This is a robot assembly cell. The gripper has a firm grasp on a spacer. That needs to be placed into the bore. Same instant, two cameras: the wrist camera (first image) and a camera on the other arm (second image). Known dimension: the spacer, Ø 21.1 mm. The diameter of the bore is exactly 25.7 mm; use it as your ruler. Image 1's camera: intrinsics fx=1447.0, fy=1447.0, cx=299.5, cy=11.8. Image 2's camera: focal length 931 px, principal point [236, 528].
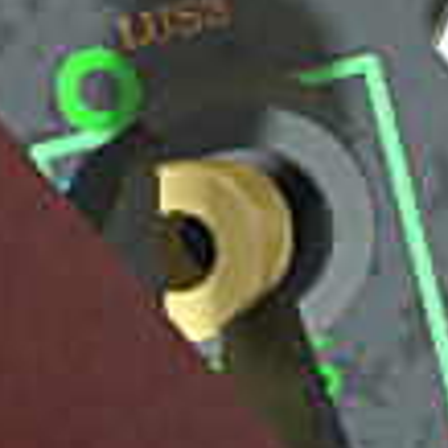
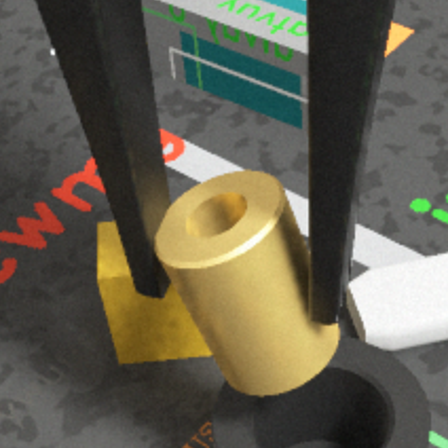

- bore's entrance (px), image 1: [243, 234]
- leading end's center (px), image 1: [216, 235]
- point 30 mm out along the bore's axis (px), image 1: [253, 308]
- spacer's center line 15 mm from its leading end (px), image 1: [196, 243]
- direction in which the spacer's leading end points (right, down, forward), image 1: [0.11, 0.08, 0.99]
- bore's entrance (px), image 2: [320, 416]
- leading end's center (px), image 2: [279, 348]
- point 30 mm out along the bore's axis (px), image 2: [321, 299]
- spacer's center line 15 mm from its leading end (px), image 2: [248, 282]
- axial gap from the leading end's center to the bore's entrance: 17.0 mm
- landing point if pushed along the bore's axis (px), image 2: [282, 409]
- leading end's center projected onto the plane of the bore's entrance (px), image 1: [213, 198]
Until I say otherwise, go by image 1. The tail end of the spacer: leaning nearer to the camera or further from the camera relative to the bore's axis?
nearer
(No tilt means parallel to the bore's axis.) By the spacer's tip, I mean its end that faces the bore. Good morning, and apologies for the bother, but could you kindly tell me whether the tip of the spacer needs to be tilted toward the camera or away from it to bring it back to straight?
Toward
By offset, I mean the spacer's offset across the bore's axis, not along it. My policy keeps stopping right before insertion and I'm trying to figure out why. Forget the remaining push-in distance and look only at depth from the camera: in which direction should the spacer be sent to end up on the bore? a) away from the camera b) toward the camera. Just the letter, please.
a
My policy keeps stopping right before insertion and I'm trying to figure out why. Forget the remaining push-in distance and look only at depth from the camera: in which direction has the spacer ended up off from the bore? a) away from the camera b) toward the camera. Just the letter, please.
b
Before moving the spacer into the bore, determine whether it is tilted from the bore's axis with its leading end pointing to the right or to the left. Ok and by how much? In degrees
9 deg right
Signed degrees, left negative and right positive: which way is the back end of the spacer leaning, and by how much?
-9°
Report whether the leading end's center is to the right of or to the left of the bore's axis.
left
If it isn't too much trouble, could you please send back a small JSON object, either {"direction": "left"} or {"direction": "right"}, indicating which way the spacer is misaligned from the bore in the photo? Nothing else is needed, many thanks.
{"direction": "left"}
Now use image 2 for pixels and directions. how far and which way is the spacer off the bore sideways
7.0 mm left
